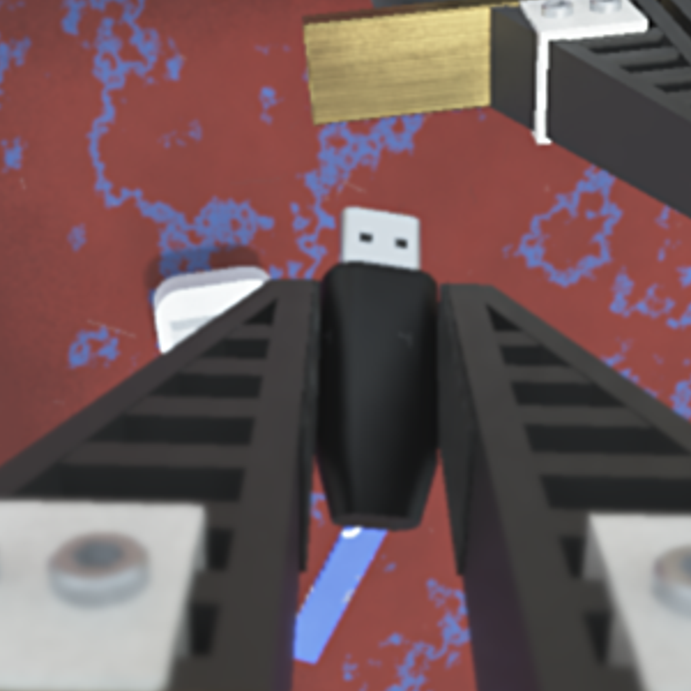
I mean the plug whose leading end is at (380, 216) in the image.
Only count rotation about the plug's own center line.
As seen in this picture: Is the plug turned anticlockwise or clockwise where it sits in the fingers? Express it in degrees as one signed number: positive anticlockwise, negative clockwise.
-15

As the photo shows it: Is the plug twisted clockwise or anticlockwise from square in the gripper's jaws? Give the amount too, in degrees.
15° clockwise

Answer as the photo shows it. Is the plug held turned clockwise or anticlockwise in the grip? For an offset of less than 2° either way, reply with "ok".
clockwise

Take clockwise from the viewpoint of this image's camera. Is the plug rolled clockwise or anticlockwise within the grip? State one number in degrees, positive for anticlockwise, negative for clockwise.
-15
